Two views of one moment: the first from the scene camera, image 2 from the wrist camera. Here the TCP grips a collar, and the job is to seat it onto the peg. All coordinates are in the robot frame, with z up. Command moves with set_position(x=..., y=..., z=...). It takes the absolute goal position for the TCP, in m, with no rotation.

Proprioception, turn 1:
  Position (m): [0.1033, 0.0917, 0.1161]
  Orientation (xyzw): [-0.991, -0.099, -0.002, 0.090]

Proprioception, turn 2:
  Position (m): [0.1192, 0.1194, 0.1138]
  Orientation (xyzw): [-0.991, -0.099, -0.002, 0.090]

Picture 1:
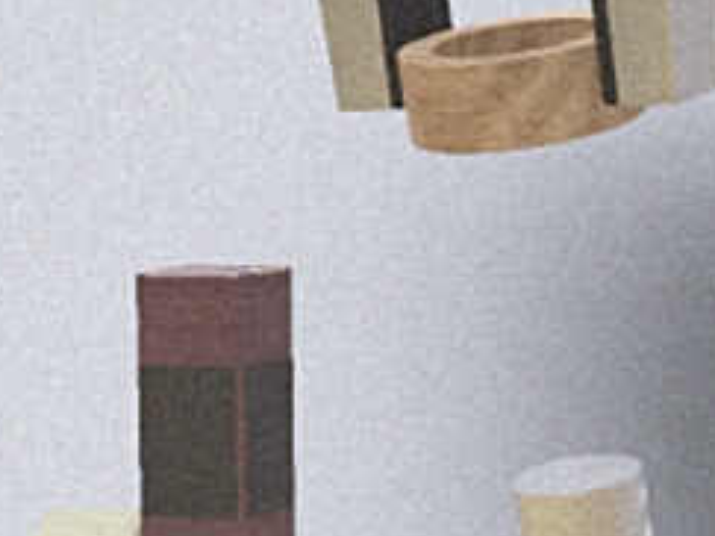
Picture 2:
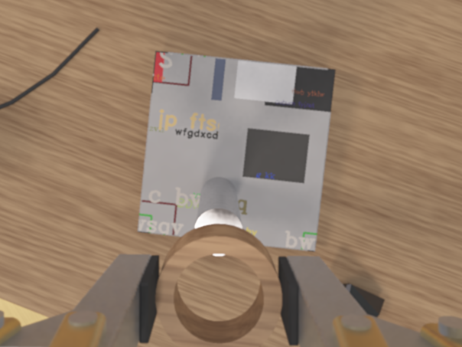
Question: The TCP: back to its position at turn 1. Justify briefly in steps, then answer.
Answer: Now at [0.1192, 0.1194, 0.1138]
Move by [-0.0159, -0.0277, 0.0023]
x: 0.1192 - 0.0159 = 0.1033
y: 0.1194 - 0.0277 = 0.0917
z: 0.1138 + 0.0023 = 0.1161
Answer: set_position(x=0.1033, y=0.0917, z=0.1161)
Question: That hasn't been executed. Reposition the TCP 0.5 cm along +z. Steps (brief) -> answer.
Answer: Now at [0.1192, 0.1194, 0.1138]
Move by [0.0000, 0.0000, 0.0050]
x: 0.1192 + 0.0000 = 0.1192
y: 0.1194 + 0.0000 = 0.1194
z: 0.1138 + 0.0050 = 0.1188
Answer: set_position(x=0.1192, y=0.1194, z=0.1188)
